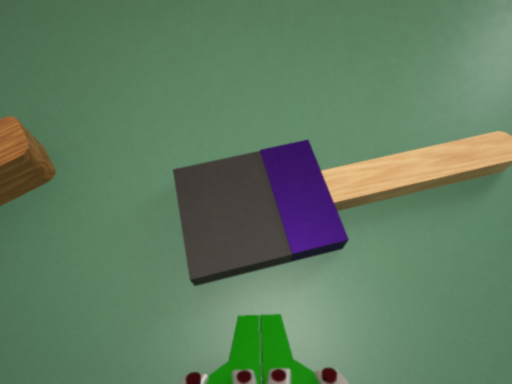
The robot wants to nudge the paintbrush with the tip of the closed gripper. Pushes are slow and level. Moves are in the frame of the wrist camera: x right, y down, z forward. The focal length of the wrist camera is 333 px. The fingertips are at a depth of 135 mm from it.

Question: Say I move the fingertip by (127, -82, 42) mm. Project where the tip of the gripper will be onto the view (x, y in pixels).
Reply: (496, 142)

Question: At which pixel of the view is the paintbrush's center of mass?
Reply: (316, 193)

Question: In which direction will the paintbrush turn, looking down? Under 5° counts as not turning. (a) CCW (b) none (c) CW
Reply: a

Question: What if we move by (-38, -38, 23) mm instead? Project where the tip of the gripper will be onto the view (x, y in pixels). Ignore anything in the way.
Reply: (179, 229)
